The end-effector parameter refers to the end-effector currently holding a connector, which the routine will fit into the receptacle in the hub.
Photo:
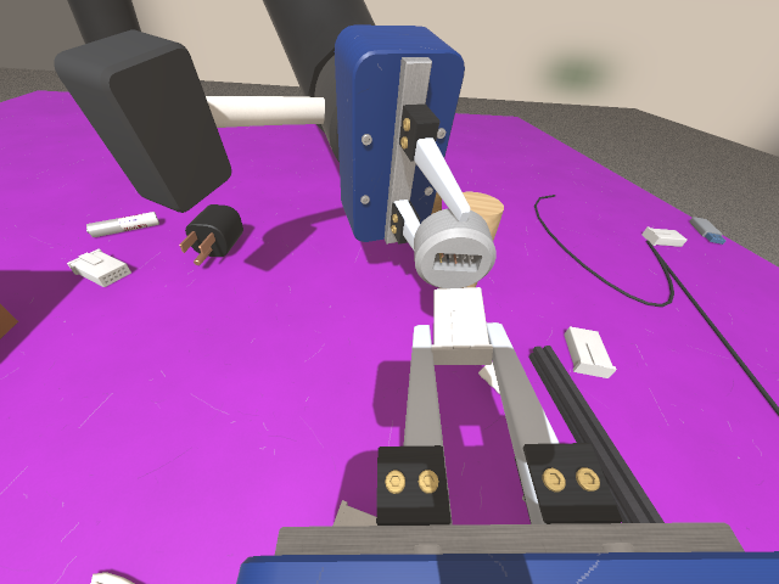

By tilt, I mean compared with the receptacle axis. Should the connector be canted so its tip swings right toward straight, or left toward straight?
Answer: Left
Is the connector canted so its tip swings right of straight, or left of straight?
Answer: Right
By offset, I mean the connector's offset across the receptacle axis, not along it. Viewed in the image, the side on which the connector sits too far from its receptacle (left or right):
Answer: Left
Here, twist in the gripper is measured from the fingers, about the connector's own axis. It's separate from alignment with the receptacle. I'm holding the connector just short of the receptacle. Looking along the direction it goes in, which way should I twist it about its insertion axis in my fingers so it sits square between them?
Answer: Clockwise
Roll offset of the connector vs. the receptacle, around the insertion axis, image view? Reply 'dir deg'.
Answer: ccw 12
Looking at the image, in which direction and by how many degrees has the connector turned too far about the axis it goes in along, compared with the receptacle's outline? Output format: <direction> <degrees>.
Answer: counterclockwise 12
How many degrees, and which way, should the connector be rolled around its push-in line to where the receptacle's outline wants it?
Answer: 12° clockwise.
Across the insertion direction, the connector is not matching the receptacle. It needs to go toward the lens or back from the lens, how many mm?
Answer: Toward the lens, 9 mm.
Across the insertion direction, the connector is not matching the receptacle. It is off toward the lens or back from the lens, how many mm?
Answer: Back from the lens, 9 mm.
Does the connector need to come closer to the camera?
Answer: Yes.
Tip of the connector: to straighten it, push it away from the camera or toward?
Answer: Toward
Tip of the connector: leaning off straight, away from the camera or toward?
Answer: Away
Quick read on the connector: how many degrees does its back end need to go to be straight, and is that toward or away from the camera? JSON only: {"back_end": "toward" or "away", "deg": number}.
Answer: {"back_end": "away", "deg": 3}
